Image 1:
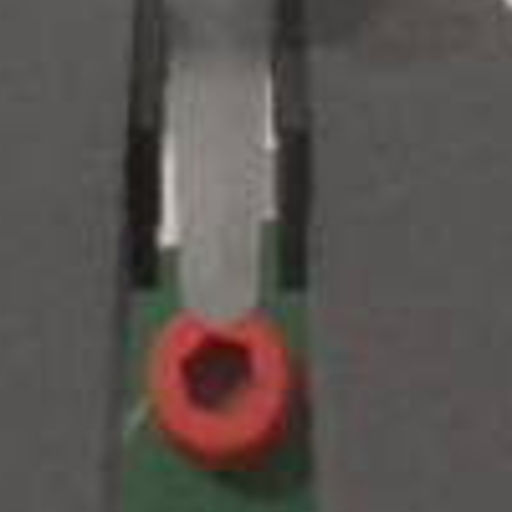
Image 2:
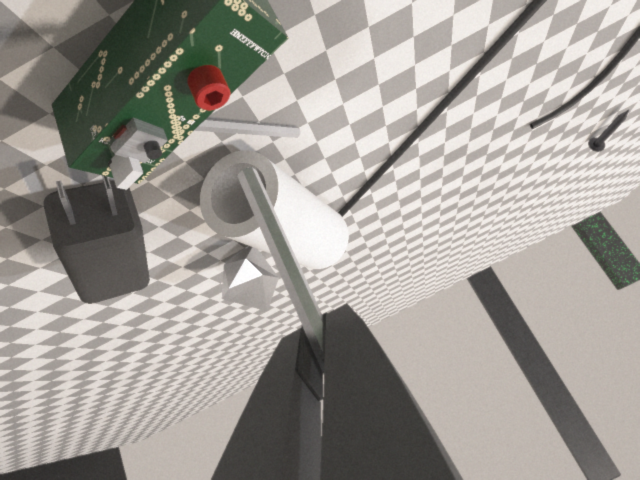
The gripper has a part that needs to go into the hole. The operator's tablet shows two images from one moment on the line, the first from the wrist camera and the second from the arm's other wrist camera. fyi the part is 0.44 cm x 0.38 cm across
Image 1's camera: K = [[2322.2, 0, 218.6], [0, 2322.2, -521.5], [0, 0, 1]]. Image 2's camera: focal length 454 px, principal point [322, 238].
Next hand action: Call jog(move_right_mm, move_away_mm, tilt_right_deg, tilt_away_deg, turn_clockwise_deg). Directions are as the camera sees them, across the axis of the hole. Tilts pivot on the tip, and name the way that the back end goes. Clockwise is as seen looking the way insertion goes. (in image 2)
jog(0.0, -0.1, 0, 0, -14)
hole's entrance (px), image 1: [218, 374]
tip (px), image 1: [219, 284]
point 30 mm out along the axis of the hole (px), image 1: [218, 245]
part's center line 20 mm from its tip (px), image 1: [219, 174]
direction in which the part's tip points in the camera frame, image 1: [0.00, 0.53, 0.85]
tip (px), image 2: [246, 172]
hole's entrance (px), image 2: [213, 98]
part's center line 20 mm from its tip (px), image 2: [281, 250]
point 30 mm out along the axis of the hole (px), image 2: [259, 202]
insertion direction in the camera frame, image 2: [-0.41, -0.84, 0.35]
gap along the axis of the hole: 22.0 mm
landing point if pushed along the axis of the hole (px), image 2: [213, 98]
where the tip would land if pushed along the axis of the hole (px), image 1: [219, 373]

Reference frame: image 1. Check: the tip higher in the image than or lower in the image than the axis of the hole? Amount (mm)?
0.1 mm higher
